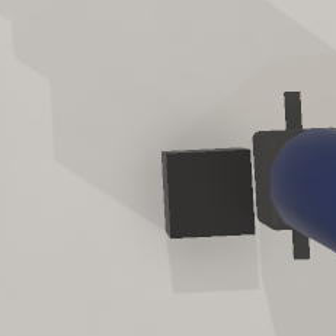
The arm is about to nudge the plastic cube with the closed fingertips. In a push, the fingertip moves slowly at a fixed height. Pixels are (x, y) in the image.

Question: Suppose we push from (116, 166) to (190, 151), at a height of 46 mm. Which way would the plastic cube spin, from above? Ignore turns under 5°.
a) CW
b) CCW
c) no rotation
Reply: a
